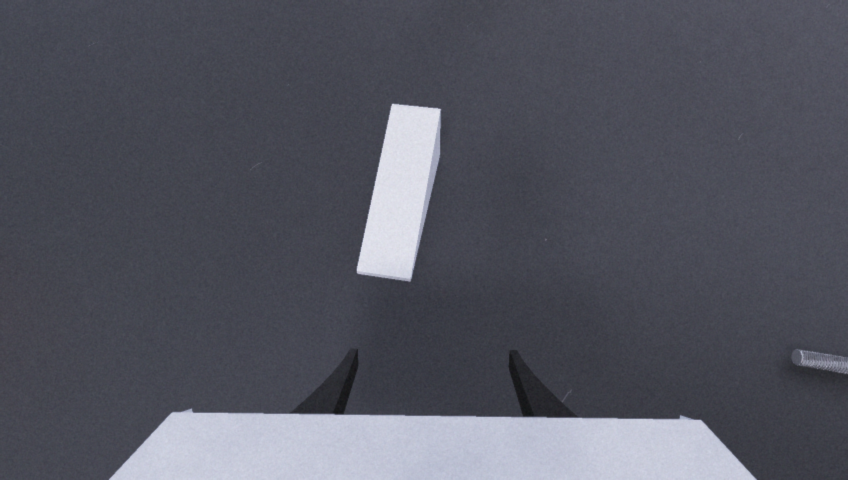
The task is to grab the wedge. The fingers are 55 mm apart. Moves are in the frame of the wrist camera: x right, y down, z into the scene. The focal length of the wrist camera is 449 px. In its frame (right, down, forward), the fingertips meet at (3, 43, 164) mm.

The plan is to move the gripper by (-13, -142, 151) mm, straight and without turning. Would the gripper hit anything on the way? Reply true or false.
false
